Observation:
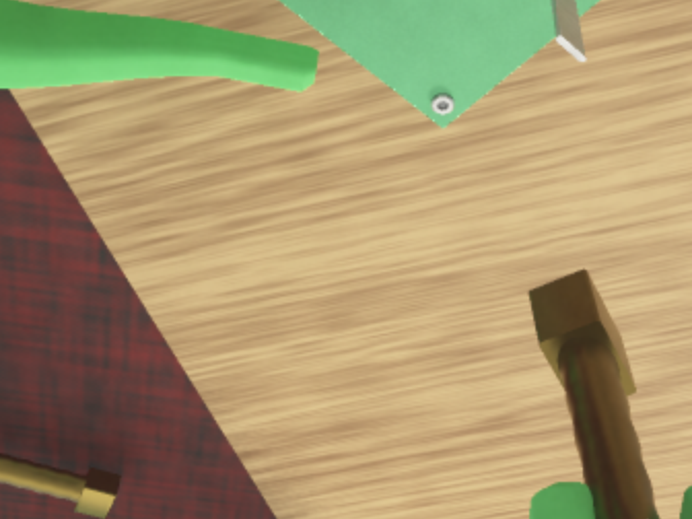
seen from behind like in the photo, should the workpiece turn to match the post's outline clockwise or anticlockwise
anticlockwise

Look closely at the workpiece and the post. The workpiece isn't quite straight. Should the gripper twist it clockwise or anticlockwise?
anticlockwise

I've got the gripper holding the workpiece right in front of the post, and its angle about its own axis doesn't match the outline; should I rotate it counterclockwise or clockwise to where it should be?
Rotate it 21° counterclockwise.

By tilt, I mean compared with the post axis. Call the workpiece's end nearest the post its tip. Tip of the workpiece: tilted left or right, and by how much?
Left by 5°

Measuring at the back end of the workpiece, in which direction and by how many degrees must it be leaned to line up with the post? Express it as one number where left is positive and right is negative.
+5°

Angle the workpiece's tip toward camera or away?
toward

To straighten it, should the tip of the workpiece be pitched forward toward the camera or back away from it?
The tip should be pitched forward toward the camera.

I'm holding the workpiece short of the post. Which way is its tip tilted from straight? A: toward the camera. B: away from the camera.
B

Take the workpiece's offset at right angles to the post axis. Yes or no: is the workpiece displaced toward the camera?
Yes

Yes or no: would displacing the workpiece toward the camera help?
No

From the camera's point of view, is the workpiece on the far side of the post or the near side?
The near side

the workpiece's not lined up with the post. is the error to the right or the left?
to the left
